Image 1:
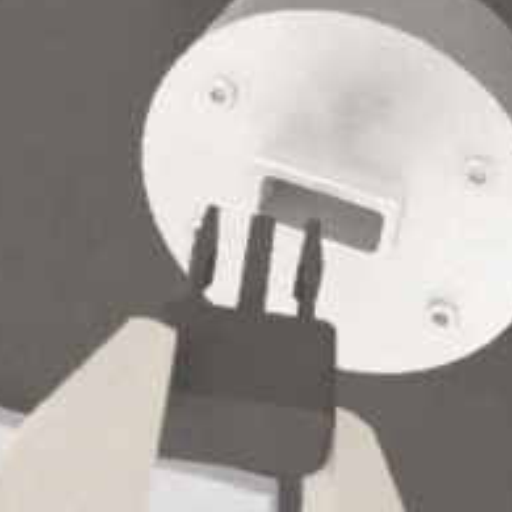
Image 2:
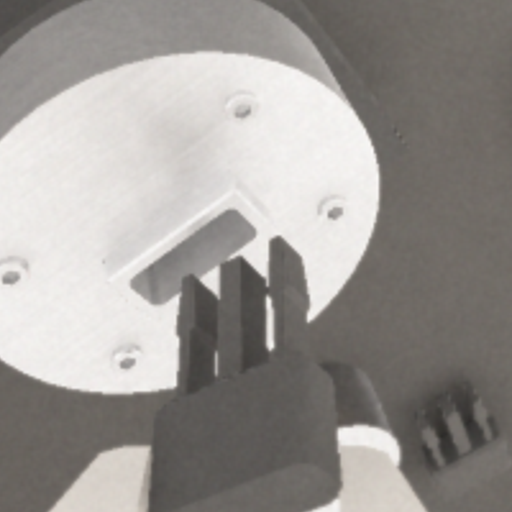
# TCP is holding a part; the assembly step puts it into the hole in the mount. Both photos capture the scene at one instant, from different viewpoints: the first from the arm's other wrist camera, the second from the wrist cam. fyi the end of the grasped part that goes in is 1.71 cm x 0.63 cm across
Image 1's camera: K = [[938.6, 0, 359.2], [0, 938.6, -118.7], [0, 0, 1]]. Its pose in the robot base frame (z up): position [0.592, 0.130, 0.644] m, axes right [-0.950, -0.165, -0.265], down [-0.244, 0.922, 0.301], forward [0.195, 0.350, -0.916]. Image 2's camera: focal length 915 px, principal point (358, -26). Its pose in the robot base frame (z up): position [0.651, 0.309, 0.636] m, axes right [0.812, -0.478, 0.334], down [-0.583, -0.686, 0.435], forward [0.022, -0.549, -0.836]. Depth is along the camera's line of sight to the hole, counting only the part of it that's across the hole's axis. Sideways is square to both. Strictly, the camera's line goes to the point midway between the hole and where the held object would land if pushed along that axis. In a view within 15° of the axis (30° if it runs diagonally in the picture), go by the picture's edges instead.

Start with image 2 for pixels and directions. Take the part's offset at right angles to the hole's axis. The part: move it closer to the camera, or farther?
Farther
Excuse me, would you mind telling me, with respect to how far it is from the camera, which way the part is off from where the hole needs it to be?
Too near the camera
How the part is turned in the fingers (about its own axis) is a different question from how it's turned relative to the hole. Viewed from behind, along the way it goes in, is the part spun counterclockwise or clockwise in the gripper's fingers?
counterclockwise
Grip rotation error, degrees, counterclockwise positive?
+28.4°
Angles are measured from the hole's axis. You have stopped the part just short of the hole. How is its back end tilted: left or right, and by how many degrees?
Left, 14.1°
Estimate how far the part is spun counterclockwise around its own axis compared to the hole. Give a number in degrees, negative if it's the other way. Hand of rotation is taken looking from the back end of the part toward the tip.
-0.4
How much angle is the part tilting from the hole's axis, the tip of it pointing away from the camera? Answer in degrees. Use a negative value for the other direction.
-6.7
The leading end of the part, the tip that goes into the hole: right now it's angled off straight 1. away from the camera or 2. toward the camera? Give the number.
2
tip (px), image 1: (261, 231)
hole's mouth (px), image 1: (319, 214)
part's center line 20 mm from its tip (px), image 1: (244, 350)
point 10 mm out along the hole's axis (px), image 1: (296, 261)
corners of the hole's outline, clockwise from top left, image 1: (262, 173), (386, 213), (376, 256), (256, 215)
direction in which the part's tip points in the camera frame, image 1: [0.00, -0.34, 0.94]
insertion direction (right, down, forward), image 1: [0.27, -0.30, 0.92]
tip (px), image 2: (242, 268)
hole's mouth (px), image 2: (194, 258)
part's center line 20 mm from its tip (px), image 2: (243, 411)
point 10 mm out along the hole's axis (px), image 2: (208, 310)
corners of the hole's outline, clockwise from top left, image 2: (124, 283), (232, 204), (261, 234), (157, 309)
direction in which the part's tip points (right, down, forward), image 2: [-0.11, -0.58, 0.80]
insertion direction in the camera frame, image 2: [-0.33, -0.44, 0.84]
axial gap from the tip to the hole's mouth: 7.1 mm
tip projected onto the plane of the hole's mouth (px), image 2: (231, 233)
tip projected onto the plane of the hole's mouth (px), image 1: (279, 199)
